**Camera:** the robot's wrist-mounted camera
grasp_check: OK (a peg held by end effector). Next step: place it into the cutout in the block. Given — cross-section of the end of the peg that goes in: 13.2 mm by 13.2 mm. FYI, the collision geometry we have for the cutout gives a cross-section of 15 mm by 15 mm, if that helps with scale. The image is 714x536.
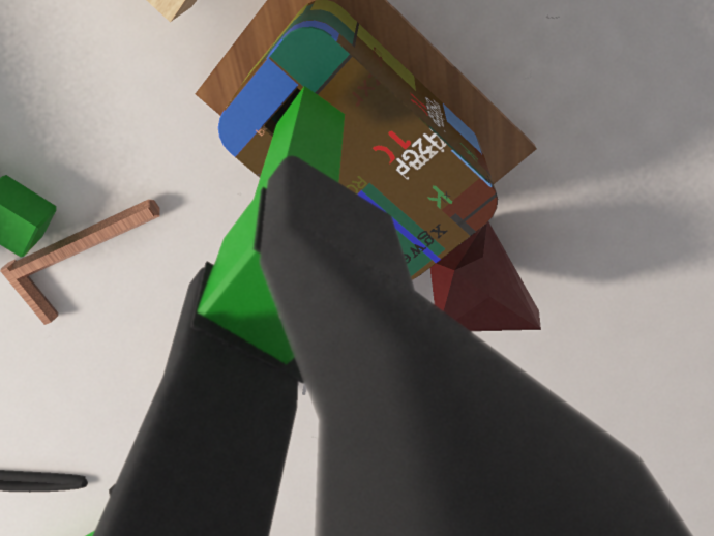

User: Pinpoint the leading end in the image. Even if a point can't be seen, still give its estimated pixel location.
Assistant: (310, 118)
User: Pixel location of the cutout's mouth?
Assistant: (299, 125)
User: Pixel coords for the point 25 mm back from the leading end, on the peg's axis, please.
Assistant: (302, 157)
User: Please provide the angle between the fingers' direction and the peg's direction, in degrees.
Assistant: 5
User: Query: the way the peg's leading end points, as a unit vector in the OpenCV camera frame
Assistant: [0.14, -0.57, 0.81]
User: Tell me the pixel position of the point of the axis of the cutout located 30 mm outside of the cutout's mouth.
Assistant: (285, 166)
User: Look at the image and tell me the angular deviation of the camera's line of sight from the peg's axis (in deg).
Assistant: 22
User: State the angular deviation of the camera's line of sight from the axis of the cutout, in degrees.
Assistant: 20
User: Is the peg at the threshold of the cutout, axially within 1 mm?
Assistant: No
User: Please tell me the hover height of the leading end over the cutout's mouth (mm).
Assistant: 9
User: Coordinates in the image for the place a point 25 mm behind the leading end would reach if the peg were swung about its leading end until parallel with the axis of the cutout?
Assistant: (299, 153)
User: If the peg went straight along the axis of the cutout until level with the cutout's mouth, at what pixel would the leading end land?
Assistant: (313, 108)
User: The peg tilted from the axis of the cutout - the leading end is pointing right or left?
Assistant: Left
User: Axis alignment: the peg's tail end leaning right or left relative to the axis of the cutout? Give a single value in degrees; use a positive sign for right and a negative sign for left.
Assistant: 2
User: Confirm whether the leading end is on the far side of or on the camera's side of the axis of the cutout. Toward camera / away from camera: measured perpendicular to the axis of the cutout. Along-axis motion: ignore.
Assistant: Camera's side
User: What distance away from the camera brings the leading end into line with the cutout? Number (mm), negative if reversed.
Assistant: 6
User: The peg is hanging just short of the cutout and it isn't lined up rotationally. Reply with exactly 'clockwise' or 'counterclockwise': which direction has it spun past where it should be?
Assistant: counterclockwise
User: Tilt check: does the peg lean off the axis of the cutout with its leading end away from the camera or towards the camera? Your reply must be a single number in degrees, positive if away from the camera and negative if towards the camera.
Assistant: -2
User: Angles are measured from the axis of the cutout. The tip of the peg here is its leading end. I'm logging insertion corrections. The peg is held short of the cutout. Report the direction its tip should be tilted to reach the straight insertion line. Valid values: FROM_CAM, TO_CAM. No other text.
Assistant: FROM_CAM
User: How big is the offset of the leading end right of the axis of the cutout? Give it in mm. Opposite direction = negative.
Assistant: 2
